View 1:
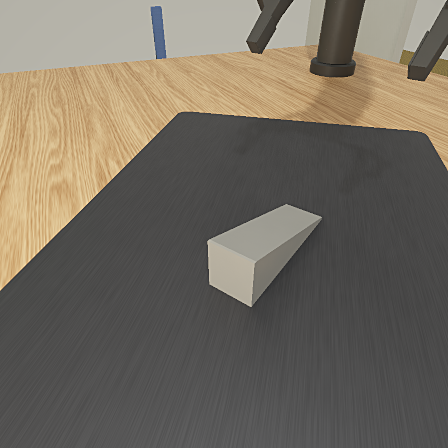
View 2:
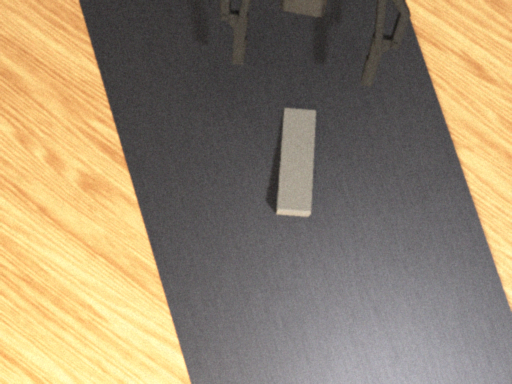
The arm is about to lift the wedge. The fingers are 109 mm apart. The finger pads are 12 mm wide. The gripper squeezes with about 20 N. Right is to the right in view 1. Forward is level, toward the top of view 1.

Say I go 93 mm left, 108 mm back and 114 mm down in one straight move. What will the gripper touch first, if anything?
Nothing
